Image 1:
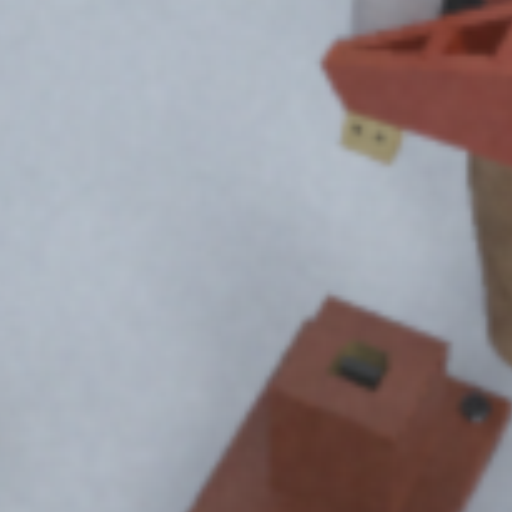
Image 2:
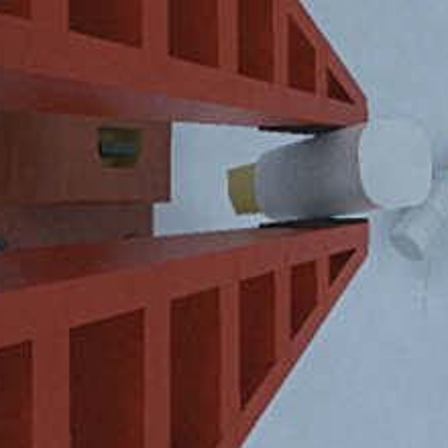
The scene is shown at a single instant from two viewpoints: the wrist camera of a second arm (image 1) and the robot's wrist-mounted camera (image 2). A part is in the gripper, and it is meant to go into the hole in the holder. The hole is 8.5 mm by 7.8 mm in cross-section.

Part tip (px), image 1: (374, 139)
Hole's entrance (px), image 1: (361, 364)
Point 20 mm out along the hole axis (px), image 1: (367, 286)
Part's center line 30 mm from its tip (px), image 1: (396, 4)
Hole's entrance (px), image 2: (119, 147)
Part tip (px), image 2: (250, 192)
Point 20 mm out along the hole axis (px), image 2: (166, 139)
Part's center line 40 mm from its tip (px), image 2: (395, 163)
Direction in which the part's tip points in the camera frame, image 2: [-0.61, 0.12, 0.78]
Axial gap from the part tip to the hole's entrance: 40.8 mm
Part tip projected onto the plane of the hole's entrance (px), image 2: (142, 199)
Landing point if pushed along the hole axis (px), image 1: (361, 307)
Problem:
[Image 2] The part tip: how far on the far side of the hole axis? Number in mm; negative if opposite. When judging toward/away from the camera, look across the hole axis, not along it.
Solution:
3.2
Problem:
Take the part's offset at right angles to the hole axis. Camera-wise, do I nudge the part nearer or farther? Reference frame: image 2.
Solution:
nearer
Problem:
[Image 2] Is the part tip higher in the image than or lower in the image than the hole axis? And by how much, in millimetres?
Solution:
Lower, 10.6 mm
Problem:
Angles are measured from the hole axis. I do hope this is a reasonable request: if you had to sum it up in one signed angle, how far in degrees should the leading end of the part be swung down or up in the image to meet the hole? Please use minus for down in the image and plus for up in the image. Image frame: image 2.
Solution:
+4°
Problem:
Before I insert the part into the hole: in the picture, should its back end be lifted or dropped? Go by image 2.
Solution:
Dropped
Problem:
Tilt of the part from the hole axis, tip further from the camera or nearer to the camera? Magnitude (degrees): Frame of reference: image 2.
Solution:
Further, 4°
